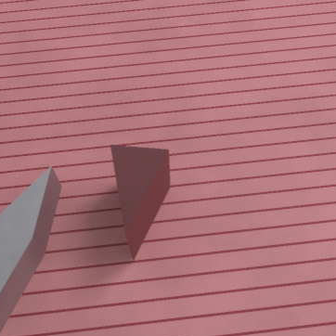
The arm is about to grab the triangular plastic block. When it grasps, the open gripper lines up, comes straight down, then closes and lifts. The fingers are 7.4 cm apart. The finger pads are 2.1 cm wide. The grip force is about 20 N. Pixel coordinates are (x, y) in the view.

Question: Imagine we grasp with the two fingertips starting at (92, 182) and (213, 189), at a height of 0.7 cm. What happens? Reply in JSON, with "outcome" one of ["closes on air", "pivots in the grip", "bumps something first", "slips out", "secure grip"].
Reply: {"outcome": "secure grip"}
